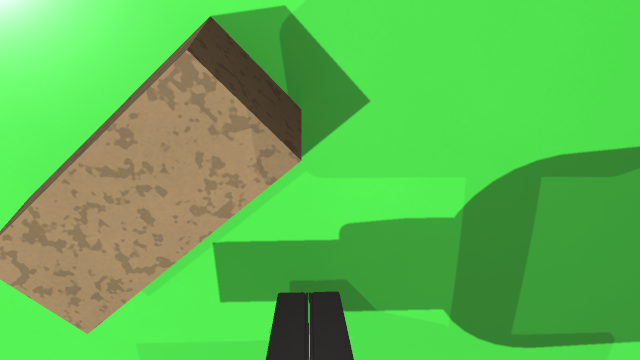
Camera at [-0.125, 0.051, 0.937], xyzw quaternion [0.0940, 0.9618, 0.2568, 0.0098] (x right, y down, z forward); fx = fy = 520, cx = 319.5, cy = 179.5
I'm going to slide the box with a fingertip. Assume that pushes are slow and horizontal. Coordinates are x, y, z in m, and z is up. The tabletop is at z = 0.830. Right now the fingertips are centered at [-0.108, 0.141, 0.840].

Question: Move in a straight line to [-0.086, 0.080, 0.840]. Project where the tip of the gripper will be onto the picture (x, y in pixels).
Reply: [133, 93]

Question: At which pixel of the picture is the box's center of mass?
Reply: [146, 181]

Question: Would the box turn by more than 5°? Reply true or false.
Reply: true
